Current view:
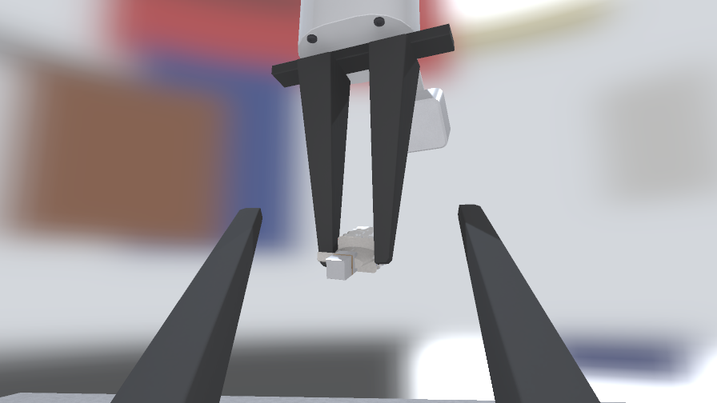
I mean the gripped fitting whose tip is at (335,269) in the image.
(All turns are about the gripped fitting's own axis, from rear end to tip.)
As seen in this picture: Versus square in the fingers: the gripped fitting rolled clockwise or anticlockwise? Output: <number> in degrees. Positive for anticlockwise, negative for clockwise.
-7

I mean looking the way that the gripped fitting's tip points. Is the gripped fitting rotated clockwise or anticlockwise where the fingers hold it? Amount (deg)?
anticlockwise, 7°
